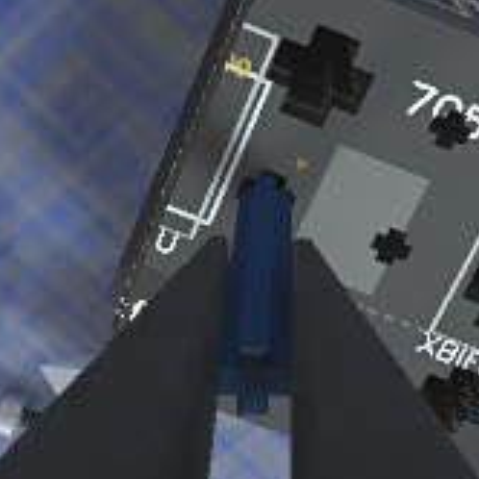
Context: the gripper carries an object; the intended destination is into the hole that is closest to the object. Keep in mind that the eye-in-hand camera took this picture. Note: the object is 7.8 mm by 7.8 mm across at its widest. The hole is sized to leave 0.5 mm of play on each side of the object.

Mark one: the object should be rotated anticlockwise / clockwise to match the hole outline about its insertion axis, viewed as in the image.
clockwise

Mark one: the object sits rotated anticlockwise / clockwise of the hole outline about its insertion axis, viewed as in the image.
anticlockwise

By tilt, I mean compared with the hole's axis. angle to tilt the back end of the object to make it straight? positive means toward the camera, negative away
-4°

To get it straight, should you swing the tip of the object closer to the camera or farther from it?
closer

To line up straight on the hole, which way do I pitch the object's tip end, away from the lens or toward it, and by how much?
Toward the lens, 4°
